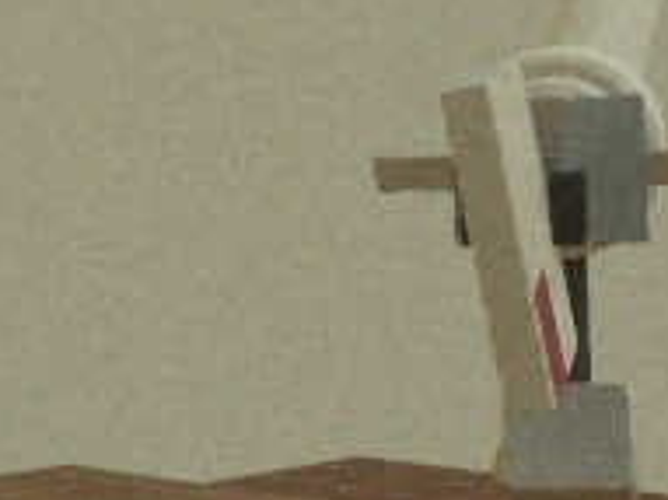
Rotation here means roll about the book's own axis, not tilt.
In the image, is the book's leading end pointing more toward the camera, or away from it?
Toward

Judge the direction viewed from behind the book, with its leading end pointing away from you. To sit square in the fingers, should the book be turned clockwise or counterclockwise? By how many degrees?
9° counterclockwise
